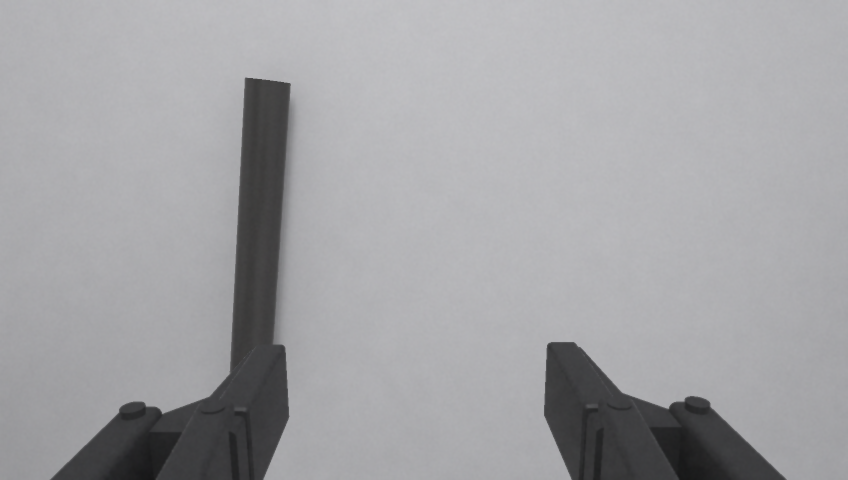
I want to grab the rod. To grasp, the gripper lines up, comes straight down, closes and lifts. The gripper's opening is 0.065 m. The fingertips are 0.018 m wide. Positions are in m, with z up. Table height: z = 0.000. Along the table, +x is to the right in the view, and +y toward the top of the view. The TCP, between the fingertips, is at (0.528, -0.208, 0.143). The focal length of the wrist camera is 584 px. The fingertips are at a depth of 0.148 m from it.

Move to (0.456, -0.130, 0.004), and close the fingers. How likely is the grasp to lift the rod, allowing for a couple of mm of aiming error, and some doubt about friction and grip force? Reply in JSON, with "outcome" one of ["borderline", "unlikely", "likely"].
{"outcome": "likely"}
